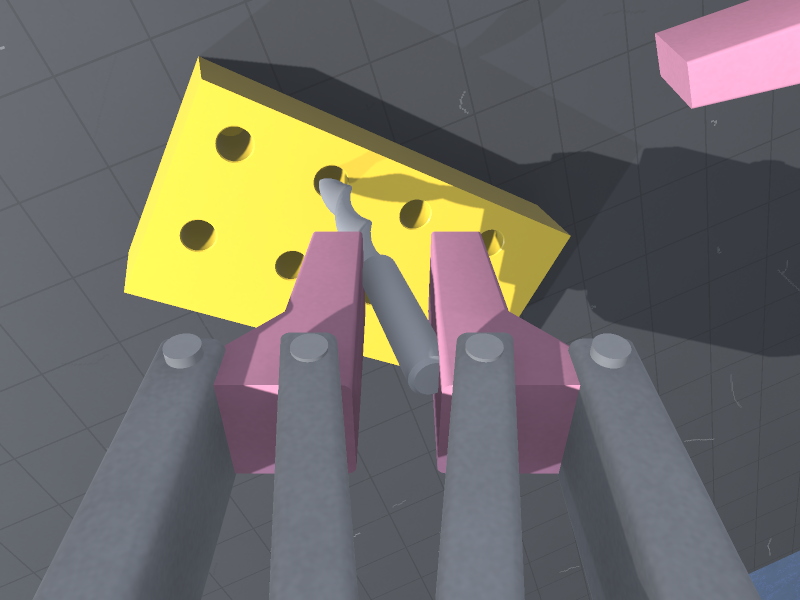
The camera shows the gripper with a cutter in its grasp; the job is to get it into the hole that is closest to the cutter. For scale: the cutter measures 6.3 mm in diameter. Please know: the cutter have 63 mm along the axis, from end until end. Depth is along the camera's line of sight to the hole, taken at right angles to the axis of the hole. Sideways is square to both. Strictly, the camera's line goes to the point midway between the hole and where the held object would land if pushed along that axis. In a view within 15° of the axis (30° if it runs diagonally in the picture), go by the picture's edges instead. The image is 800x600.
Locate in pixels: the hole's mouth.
[331, 182]

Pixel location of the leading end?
[333, 185]

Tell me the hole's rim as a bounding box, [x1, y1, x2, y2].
[314, 165, 347, 197]

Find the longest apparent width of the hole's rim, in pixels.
34

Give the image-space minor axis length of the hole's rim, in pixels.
31

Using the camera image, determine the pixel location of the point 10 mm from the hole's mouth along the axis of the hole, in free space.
[341, 201]

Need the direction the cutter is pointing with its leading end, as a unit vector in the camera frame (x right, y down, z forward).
[-0.28, -0.54, 0.80]

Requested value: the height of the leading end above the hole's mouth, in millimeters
1.7

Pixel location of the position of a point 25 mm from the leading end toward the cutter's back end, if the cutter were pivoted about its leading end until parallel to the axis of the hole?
[361, 240]

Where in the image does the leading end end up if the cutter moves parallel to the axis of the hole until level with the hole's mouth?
[331, 182]

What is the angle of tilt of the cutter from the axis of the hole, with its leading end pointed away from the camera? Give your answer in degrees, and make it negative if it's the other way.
-1.2

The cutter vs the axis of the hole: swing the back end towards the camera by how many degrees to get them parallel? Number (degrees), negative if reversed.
+1.2

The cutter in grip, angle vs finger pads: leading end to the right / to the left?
left

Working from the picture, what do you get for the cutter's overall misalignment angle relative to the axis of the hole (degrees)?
1.2
